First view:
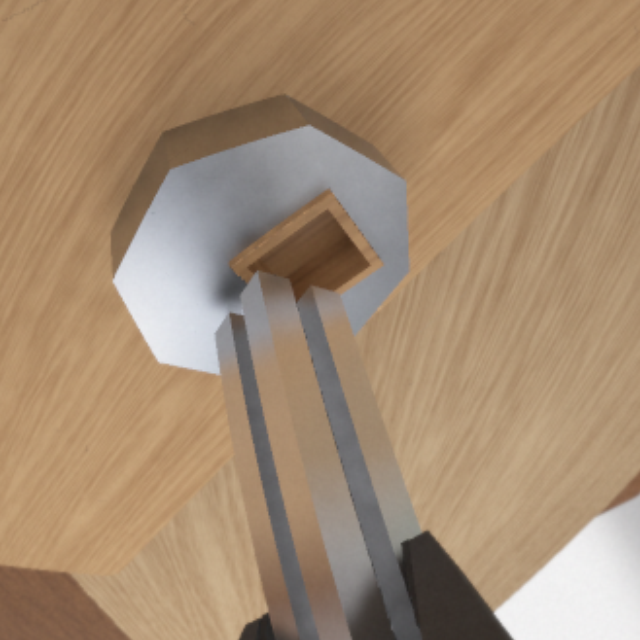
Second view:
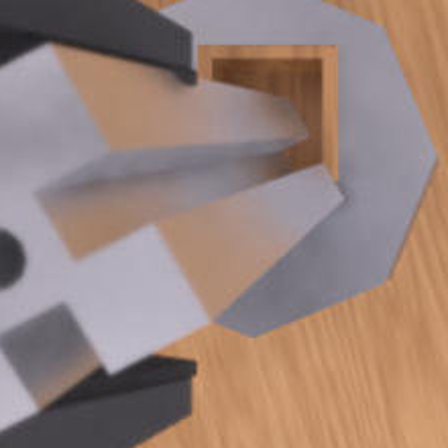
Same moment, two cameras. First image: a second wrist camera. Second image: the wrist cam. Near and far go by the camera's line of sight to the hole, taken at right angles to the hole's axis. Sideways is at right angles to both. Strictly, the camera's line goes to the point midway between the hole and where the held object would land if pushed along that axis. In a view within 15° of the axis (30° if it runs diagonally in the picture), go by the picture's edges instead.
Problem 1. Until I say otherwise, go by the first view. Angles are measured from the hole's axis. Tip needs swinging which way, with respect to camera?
Away from the camera.
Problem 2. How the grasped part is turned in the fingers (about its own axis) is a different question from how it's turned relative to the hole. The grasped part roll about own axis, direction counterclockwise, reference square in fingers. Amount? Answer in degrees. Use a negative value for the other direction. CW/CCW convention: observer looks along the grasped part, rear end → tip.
+27
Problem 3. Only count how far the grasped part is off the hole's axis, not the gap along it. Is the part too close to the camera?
No.
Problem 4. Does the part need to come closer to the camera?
Yes.
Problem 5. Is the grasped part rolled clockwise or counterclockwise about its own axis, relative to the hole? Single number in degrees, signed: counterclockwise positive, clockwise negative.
+27
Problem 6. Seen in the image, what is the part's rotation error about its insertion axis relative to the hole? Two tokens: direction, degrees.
anticlockwise 27
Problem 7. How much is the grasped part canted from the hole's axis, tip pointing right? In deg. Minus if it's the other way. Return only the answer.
+7
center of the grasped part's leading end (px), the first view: x=276, y=313
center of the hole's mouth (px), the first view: x=311, y=266
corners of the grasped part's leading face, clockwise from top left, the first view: x=257, y=270, x=339, y=293, x=292, y=349, x=214, y=334
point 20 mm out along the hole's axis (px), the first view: x=332, y=306
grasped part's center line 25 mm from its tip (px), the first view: x=291, y=377
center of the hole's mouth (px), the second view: x=267, y=113
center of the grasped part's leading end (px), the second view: x=266, y=175
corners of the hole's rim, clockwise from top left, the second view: x=211, y=58, x=322, y=58, x=322, y=168, x=211, y=168
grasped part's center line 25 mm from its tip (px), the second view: x=245, y=181
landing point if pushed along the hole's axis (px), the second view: x=272, y=177
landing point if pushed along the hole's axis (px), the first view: x=270, y=300
